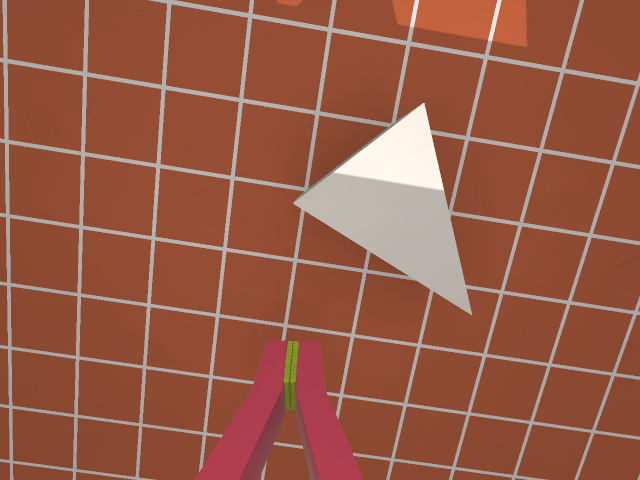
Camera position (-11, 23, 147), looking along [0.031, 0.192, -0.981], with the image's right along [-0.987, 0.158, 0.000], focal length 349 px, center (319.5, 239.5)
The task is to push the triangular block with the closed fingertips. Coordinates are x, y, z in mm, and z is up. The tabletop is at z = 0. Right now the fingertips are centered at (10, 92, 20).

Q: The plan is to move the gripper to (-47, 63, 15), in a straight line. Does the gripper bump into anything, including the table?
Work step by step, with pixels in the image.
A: Path of the gripper's tip: (293, 354) to (425, 258)
Height above the table: 20 mm to 15 mm
After 45 mm, a finger hits the triangular block at (413, 272).
Answer: Yes

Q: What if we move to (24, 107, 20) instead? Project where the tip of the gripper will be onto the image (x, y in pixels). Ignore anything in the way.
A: (266, 394)

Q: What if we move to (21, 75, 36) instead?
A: (251, 339)
